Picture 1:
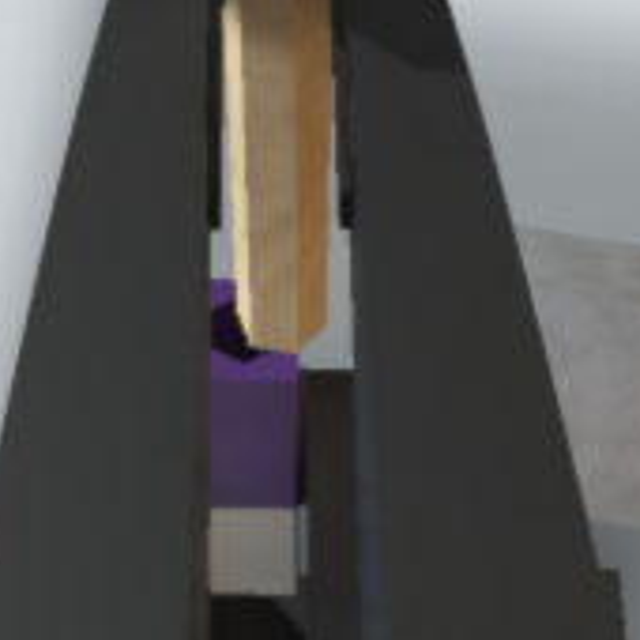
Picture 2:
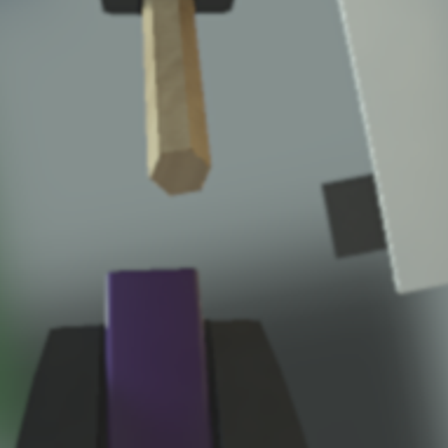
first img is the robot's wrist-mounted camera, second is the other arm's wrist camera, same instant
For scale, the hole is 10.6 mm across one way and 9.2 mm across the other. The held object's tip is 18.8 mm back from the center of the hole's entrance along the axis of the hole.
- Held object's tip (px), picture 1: (282, 318)
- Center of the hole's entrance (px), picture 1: (244, 328)
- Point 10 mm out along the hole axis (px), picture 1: (242, 284)
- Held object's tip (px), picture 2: (180, 173)
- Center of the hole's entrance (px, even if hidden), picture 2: (154, 305)
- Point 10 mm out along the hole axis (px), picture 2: (152, 261)
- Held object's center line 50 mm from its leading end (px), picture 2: (169, 18)
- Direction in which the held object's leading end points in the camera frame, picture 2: [0.05, 0.63, -0.77]
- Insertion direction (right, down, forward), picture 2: [0.05, 0.63, -0.77]
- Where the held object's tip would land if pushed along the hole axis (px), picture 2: (186, 251)
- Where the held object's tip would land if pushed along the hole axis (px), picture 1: (283, 402)
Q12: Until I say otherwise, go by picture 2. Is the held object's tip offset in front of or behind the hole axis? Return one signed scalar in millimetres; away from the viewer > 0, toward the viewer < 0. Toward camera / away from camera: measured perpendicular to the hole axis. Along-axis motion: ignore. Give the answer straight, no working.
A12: -11
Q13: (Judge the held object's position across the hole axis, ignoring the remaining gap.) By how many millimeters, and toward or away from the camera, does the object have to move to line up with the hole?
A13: 11 mm away from the camera.
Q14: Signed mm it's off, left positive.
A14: -5 mm
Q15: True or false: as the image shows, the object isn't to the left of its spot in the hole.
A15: True
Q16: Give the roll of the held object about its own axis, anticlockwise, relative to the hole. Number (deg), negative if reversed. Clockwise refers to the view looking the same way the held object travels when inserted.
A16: 19.5
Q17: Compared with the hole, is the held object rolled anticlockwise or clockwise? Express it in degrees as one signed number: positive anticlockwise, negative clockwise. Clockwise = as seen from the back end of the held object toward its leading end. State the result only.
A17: 19.5
